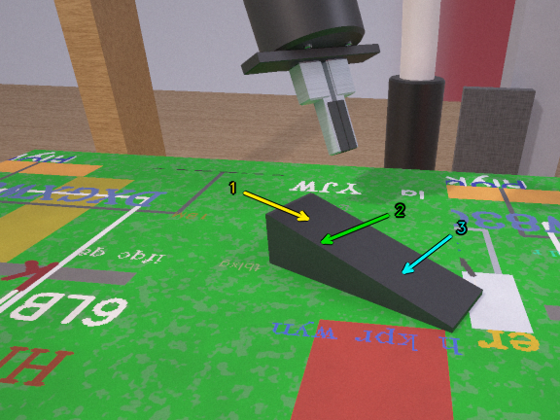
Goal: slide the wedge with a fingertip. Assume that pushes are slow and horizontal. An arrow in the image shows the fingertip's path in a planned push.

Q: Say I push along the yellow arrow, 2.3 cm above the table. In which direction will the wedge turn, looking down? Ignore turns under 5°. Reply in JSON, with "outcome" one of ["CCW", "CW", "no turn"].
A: {"outcome": "no turn"}
